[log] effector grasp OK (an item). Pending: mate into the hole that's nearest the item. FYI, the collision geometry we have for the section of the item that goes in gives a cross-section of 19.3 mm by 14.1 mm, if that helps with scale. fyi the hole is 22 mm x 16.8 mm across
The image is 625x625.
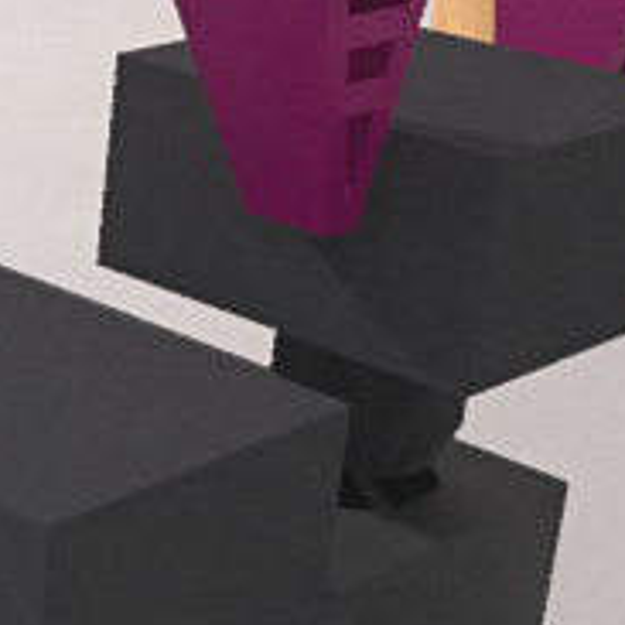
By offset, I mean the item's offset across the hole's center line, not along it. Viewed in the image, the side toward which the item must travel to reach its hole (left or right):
Left
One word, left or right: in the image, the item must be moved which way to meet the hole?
left
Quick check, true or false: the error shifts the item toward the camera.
False
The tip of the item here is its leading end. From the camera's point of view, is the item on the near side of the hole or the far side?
The far side.
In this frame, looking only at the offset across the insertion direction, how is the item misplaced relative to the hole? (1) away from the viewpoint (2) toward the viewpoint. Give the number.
1
